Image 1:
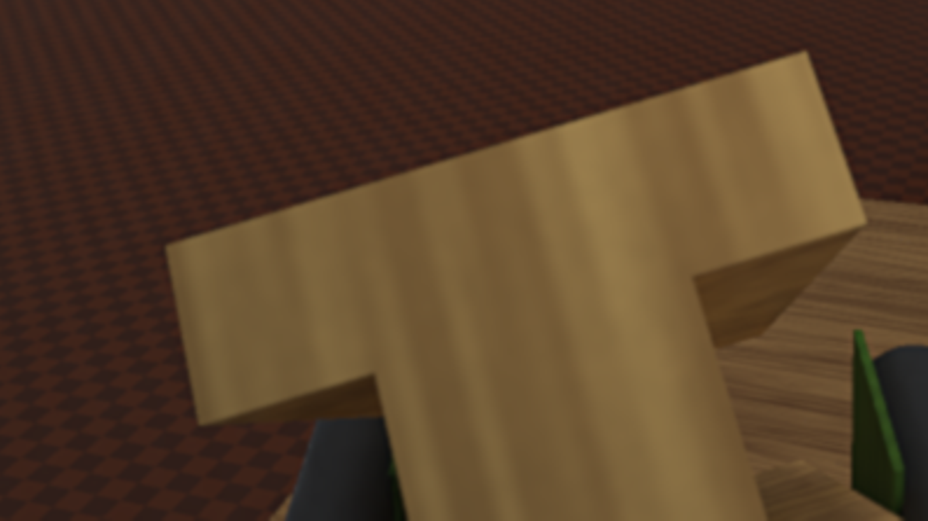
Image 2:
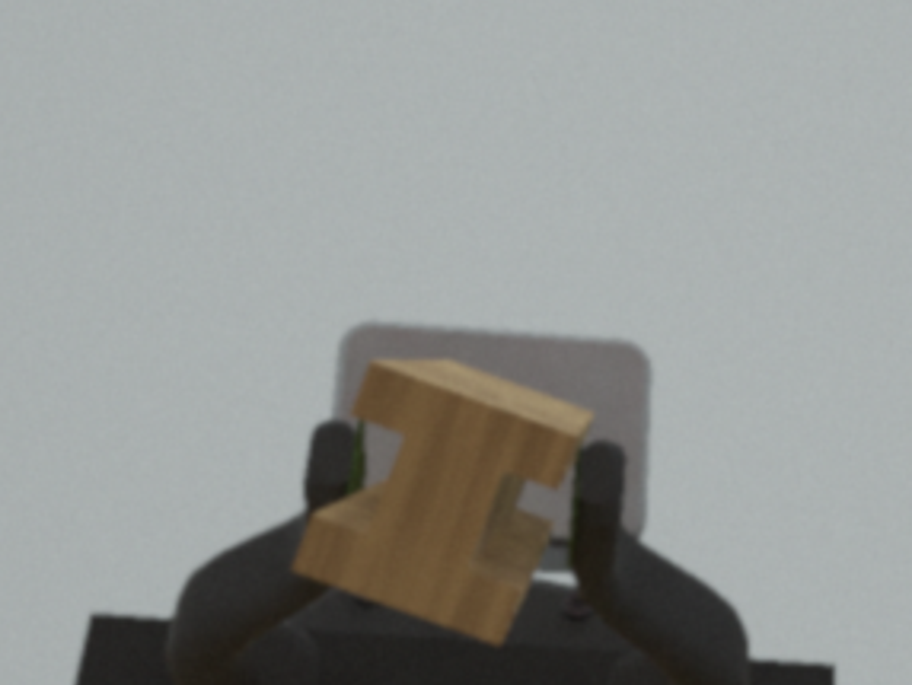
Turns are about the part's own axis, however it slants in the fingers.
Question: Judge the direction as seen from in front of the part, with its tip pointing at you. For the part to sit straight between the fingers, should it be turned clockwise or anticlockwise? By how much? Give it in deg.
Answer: Anticlockwise, 15°
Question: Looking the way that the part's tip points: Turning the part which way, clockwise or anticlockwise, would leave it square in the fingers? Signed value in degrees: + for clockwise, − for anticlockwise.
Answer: 15
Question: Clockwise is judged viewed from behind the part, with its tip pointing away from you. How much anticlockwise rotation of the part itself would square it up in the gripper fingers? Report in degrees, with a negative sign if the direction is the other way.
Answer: -15
